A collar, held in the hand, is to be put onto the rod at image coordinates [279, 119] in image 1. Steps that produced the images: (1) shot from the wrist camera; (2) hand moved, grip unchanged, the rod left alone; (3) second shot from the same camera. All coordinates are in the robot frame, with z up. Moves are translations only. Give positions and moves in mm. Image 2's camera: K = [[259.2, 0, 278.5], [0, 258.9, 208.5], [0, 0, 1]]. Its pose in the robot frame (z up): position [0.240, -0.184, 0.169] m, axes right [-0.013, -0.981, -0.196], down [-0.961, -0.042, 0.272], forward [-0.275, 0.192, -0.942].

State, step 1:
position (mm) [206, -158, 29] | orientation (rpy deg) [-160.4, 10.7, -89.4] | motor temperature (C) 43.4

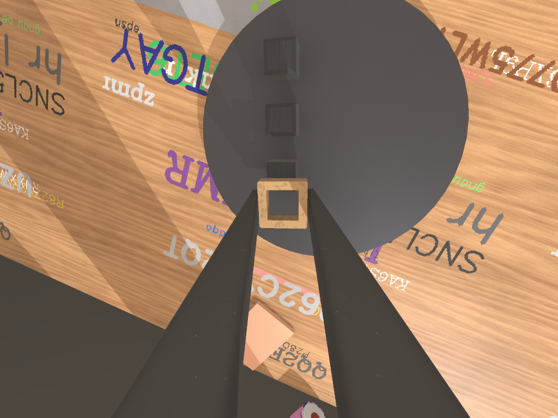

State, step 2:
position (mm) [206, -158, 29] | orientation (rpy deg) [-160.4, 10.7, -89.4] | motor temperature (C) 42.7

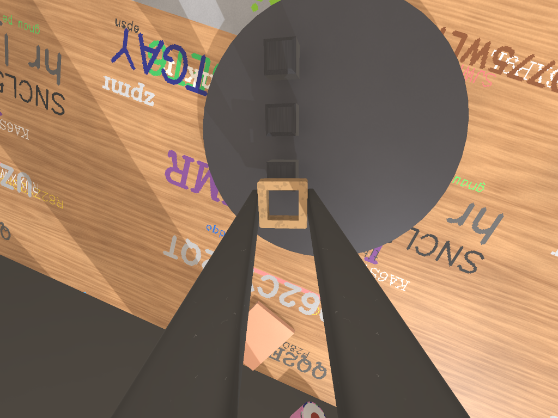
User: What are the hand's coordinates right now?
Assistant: [206, -158, 29]
